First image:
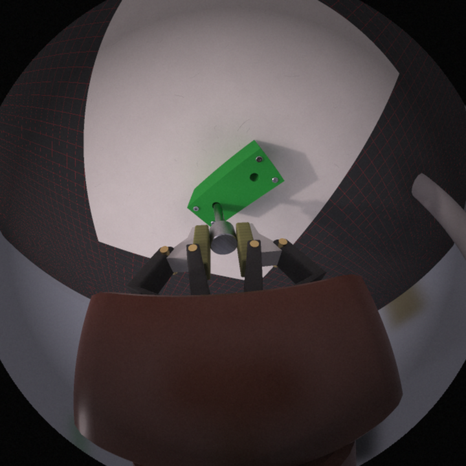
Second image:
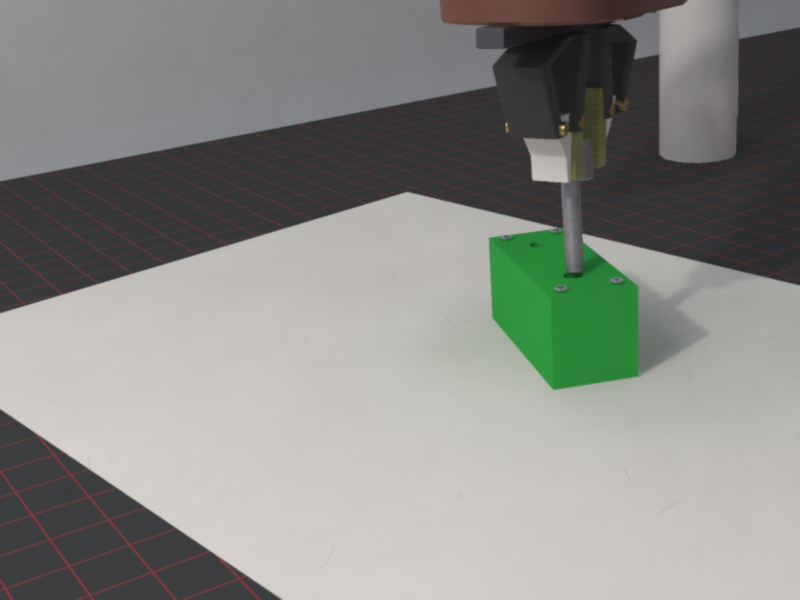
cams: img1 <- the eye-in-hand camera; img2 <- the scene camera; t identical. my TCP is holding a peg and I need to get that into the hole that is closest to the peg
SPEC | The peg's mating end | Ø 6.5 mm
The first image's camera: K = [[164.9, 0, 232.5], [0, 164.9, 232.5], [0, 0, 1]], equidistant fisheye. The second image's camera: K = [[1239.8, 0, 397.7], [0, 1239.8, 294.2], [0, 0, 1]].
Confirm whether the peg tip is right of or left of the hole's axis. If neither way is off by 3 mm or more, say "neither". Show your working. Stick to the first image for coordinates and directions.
Tip at (217, 206), hole at (216, 205)
Gap along the axis ≈ 0.6 mm
Pushed straight in, it lands at (217, 206)
Its miss has a component of 1.3 px right
Scale that way ≈ 1.26 px/mm
Offset = 1.3 / 1.26 = 1.0 mm
So: neither

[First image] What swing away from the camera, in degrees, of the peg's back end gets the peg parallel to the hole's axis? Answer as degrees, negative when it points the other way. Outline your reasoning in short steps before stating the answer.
Tip at (217, 206)
30 mm back along its center line: (221, 228)
If it were straight, that would be at (214, 232)
The difference has a component of 3.8 px closer to the camera
At about 1.16 px/mm, that's 3.8 / 1.16 = 3.3 mm
Its back end leans asin(3.3 / 30) = 6° that way, so its tip points farther from the camera
So: 6

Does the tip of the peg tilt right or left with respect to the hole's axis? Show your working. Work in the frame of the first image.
Tip at (217, 206)
30 mm back along its center line: (221, 228)
If it were straight, that would be at (214, 232)
The difference has a component of 6.1 px right
At about 1.55 px/mm, that's 6.1 / 1.55 = 3.9 mm
Its back end leans asin(3.9 / 30) = 7° that way, so its tip points left
So: Left

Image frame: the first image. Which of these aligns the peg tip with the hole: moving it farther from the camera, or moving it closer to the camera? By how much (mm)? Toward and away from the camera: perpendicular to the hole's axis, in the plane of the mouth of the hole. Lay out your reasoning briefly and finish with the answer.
The first image: tip at (217, 206), hole at (216, 205)
The second image: tip at (575, 272), hole at (573, 275)
Let g be the gap along the axis, d the offset away from the first image's camera, and s the offset to the right in the first image
s ≈ 1.0 mm
In the first image it looks 0.5 mm out along the axis: 0.55 g + 0.84 d - 0.01 s = 0.5
In the second image it looks 0.8 mm out along the axis: 0.94 g - 0.17 d + 0.29 s = 0.8
Solving: g = 0.6 mm, d = 0.2 mm
So: Closer, 0.2 mm
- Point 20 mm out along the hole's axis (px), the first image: (214, 221)
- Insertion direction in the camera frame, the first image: [-0.01, -0.67, 0.74]
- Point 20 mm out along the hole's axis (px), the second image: (571, 220)
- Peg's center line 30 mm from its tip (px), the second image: (570, 187)
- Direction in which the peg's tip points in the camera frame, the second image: [0.08, 0.98, 0.18]
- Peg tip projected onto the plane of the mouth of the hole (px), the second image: (575, 274)
